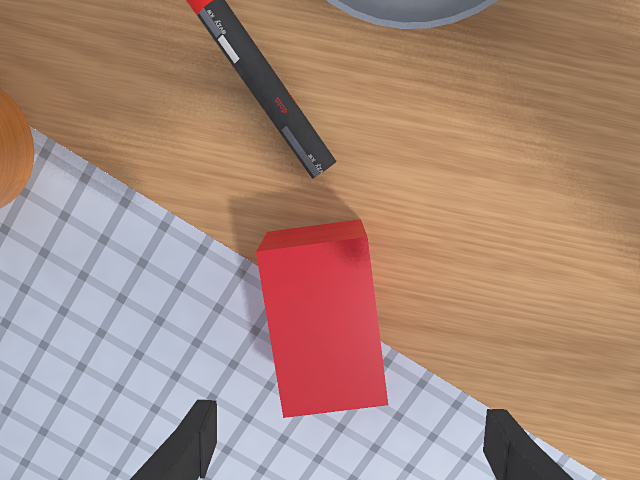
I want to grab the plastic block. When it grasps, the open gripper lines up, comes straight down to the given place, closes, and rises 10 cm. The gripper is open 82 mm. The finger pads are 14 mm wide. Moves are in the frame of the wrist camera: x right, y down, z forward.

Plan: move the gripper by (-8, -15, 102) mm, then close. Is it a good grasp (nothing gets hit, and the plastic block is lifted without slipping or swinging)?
Yes

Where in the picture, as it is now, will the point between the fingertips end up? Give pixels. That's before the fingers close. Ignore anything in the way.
(323, 325)

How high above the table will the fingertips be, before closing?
48 mm

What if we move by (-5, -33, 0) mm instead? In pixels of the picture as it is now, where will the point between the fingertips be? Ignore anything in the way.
(333, 317)

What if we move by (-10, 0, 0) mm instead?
(319, 425)

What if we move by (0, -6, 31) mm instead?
(345, 382)

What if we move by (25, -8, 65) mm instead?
(402, 356)

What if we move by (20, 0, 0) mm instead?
(414, 425)

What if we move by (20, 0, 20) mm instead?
(405, 406)
